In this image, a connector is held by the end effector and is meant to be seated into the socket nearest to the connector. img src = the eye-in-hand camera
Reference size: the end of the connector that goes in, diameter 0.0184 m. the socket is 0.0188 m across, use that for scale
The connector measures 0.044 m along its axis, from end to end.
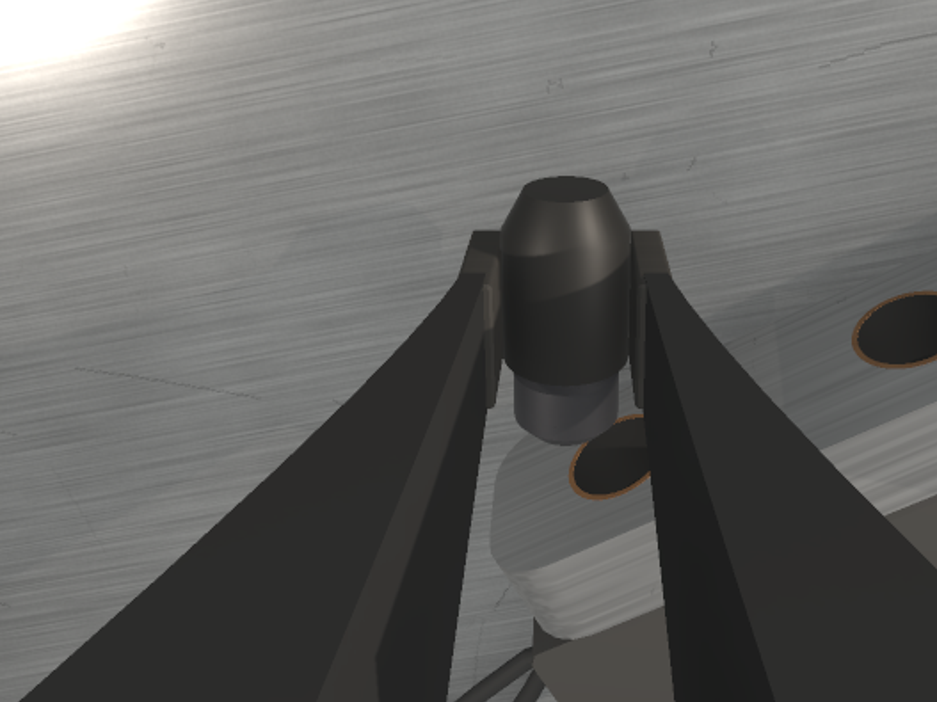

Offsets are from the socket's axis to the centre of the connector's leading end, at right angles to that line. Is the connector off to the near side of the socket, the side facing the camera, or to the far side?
near
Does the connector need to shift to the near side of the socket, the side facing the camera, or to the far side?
far
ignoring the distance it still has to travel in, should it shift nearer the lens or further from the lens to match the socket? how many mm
further from the lens, 2.7 mm
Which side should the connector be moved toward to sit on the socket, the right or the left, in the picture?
right
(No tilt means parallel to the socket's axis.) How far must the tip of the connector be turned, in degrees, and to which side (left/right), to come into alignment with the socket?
27 degrees, right
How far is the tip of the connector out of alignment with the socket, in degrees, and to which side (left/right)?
27 degrees, left
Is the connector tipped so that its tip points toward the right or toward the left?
Its tip points toward the left.
